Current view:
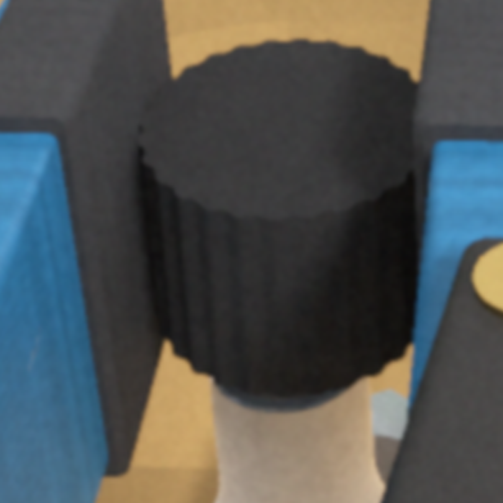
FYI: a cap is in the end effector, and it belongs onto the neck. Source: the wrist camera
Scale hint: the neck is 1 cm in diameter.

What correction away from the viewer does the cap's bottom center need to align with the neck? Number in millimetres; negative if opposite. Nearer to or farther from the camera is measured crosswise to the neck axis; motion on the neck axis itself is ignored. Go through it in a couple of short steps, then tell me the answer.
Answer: Bottom at (296, 293), neck at (287, 351)
Gap along the axis ≈ 5.1 mm
Pushed straight on, it lands at (301, 355)
Its miss has a component of 5.8 px toward the viewer
Scale that way ≈ 11.45 px/mm
Offset = 5.8 / 11.45 = 0.5 mm
Answer: 0.5
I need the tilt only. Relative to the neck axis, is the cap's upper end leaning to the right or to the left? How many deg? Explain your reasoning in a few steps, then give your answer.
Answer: Bottom at (296, 293)
10 mm back along its center line: (290, 162)
If it were straight, that would be at (286, 162)
The difference has a component of 4.0 px to the right
At about 17.34 px/mm, that's 4.0 / 17.34 = 0.2 mm
Its upper end leans asin(0.2 / 10) = 1° that way, so its bottom points to the left
Answer: right, 1 deg
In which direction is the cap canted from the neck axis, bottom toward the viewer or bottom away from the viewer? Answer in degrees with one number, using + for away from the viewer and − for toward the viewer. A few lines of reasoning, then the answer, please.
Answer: If it were straight, the cap would be seen about 48° from end-on
It's seen about 48° from end-on
Its upper end leans 48 - 48 = 0°
Answer: 0
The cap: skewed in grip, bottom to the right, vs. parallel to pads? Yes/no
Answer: no
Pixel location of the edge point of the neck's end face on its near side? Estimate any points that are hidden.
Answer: (292, 410)
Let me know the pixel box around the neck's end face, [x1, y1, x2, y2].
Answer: [206, 296, 367, 410]
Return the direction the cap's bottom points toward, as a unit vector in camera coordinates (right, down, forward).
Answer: [-0.01, 0.87, 0.48]
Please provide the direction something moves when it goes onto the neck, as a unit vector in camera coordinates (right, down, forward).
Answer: [0.02, 0.88, 0.48]
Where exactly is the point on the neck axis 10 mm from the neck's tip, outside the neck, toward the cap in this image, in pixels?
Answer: (277, 226)
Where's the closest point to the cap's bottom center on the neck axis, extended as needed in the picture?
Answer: (282, 289)
